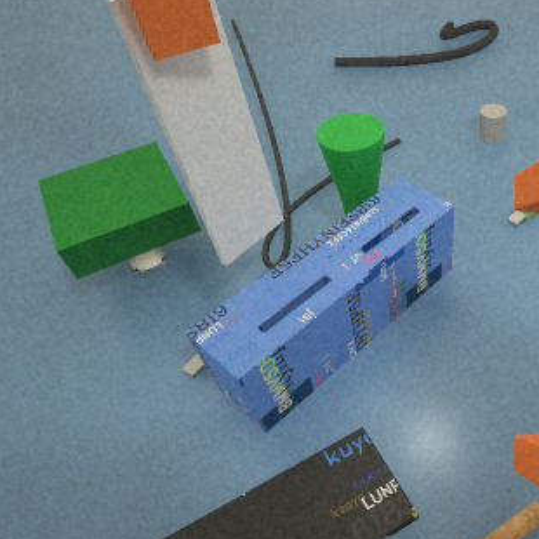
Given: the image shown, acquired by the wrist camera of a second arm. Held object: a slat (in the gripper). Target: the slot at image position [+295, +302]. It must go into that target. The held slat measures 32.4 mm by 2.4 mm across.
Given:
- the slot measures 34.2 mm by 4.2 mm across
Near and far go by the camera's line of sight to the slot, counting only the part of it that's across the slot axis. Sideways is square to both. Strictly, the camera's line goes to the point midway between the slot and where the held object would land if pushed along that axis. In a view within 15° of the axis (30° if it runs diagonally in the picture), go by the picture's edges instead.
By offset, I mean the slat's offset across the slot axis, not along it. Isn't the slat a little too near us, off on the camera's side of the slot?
No
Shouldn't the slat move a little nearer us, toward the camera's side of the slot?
Yes
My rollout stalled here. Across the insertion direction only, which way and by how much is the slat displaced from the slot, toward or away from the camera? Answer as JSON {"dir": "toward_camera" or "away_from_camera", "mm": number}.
{"dir": "away_from_camera", "mm": 25.8}
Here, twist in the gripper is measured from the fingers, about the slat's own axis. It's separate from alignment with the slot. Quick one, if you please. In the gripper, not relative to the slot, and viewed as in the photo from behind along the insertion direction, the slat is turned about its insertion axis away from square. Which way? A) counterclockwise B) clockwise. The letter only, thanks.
A
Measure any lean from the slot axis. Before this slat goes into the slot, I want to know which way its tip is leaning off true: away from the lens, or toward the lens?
Toward the lens
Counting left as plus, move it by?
-7.5 mm
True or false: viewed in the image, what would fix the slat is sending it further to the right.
True
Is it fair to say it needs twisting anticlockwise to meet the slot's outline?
No
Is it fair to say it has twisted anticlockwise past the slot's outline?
Yes
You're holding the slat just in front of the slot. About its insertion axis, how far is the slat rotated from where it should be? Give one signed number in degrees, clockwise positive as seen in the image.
-10°
